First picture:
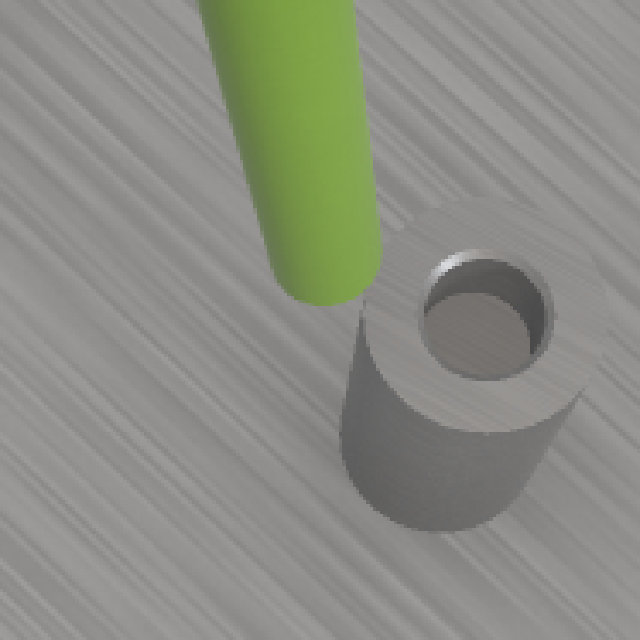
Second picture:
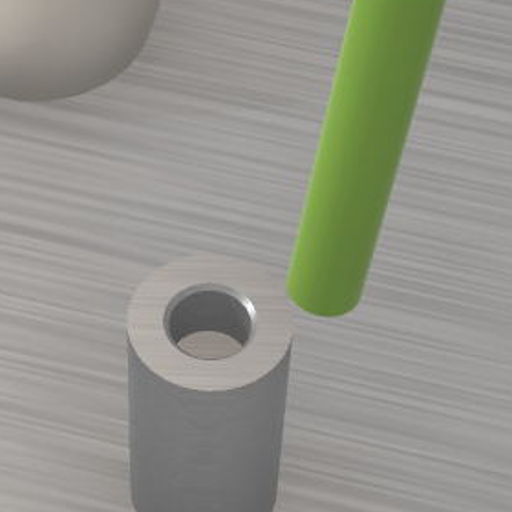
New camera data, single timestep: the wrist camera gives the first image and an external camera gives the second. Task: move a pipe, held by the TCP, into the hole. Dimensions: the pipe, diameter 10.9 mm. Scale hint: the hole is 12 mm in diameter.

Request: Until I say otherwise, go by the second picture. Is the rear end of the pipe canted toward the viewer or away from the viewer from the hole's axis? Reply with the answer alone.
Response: Away
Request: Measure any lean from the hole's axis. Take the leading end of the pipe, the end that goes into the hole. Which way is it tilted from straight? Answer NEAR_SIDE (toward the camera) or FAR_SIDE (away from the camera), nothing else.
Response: NEAR_SIDE
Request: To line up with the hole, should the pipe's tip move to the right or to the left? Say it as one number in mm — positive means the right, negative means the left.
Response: -15.9
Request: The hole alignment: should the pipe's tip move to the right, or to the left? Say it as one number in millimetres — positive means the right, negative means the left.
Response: -15.9
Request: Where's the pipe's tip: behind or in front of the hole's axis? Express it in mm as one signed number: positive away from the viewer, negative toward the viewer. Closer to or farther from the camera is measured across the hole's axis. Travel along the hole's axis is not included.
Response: +4.6
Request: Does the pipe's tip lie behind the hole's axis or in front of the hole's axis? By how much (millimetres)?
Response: Behind, 4.6 mm
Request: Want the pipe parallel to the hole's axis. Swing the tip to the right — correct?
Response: Yes
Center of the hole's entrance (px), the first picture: (485, 314)
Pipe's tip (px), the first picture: (325, 251)
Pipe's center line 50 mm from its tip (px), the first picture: (278, 16)
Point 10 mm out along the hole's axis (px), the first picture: (498, 280)
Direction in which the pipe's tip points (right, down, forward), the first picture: [0.11, 0.14, 0.98]
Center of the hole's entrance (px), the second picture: (210, 321)
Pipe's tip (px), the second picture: (324, 286)
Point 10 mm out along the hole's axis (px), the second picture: (211, 279)
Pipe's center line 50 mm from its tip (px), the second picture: (391, 31)
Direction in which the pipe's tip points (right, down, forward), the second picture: [-0.11, 0.56, 0.82]
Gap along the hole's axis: 4.1 mm
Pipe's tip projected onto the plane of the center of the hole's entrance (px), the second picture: (322, 303)
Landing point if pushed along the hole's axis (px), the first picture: (323, 265)
